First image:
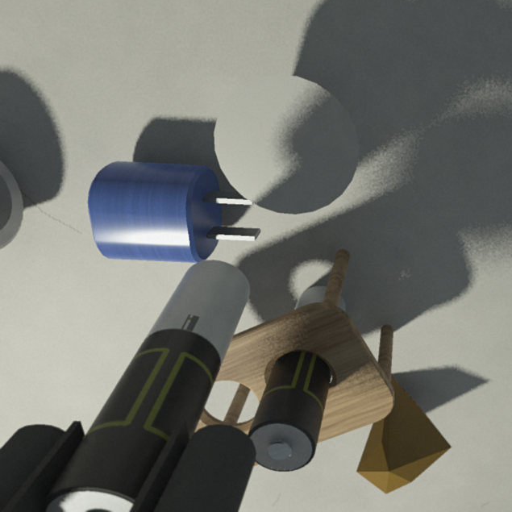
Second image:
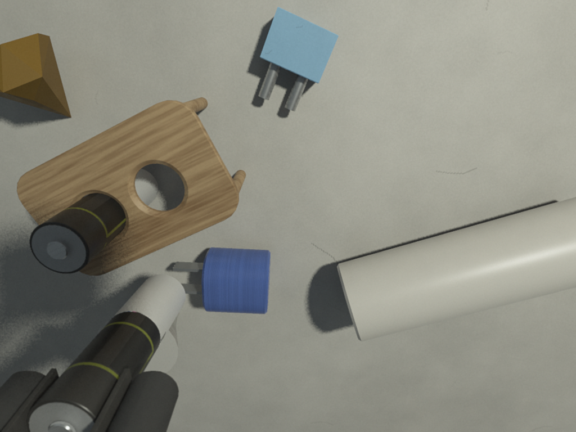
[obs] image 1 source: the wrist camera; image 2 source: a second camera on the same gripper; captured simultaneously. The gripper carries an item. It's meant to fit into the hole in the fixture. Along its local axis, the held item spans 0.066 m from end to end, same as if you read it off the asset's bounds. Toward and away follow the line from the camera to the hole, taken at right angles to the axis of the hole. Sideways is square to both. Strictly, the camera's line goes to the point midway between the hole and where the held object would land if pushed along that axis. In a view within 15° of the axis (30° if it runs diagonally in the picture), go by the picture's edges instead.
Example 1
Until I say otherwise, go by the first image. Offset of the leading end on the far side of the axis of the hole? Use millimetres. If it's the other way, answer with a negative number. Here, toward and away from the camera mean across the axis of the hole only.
-41
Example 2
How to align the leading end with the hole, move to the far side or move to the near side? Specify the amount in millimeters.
far side, 41 mm
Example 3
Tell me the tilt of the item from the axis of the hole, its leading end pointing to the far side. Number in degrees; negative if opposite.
-4
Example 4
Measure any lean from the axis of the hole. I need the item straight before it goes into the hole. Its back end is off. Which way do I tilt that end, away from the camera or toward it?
Toward the camera.
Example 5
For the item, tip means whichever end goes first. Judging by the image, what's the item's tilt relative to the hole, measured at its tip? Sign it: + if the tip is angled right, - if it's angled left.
-4°
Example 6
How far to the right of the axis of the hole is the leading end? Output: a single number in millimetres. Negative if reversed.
-19
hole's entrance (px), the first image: (228, 407)
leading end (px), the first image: (217, 286)
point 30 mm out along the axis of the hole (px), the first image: (189, 493)
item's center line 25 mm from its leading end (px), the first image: (185, 350)
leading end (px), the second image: (163, 293)
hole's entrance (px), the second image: (157, 189)
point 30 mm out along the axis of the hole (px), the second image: (122, 221)
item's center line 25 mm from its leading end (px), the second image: (137, 330)
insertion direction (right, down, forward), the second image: [0.00, -0.38, 0.93]
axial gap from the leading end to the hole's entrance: 1 mm
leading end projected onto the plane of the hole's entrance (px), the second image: (164, 292)
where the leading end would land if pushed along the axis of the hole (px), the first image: (218, 284)
